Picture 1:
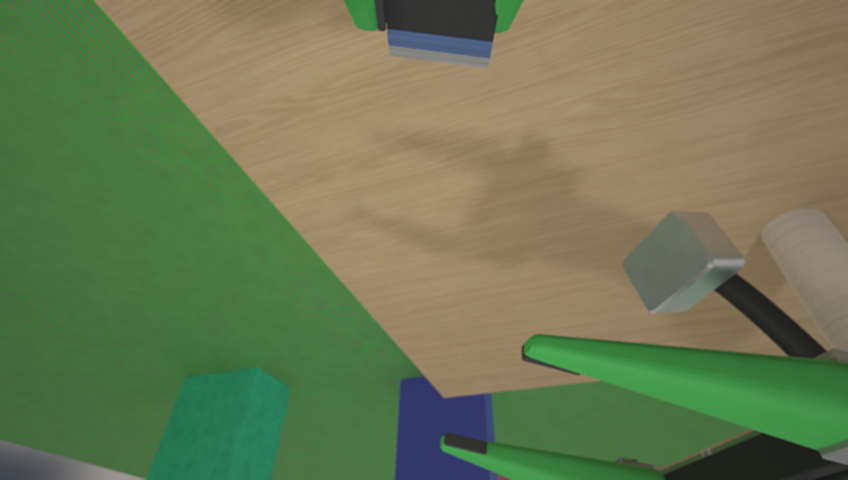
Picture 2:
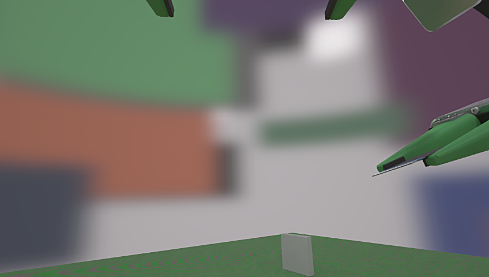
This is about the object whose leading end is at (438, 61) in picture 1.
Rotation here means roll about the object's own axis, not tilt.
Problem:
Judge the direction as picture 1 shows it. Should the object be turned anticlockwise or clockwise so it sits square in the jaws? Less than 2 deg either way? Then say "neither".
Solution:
anticlockwise
